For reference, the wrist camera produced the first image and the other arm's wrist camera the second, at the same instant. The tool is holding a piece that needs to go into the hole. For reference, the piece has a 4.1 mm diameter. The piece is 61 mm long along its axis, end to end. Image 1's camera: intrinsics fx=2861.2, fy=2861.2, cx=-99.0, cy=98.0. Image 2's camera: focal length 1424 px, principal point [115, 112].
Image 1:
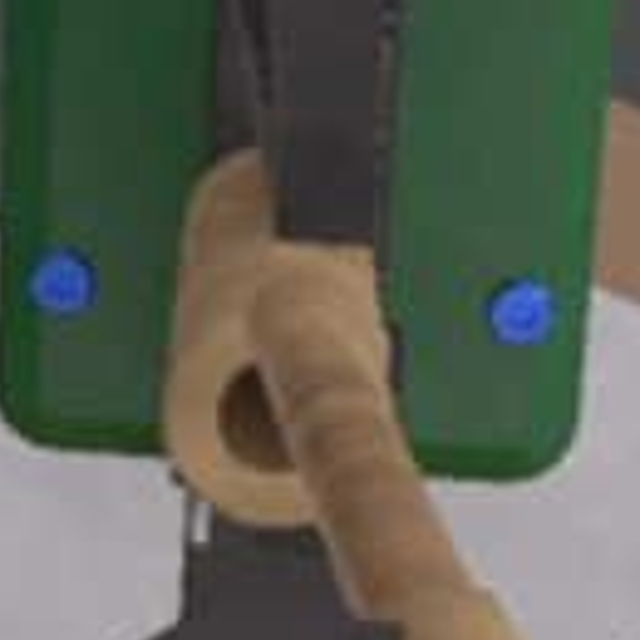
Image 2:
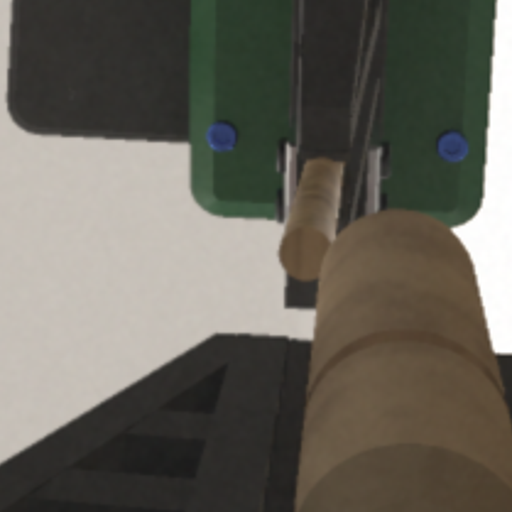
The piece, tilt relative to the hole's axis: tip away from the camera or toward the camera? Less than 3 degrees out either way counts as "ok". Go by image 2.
toward
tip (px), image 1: [290, 320]
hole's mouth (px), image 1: [275, 420]
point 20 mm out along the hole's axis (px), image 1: [275, 566]
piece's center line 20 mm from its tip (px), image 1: [352, 462]
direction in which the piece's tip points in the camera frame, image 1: [0.01, -0.20, 0.98]
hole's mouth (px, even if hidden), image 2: [397, 282]
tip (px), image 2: [305, 253]
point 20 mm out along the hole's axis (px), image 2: [393, 206]
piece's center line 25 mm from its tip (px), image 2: [316, 202]
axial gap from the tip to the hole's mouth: 6 mm
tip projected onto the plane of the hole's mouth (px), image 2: [301, 280]
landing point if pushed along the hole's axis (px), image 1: [289, 285]
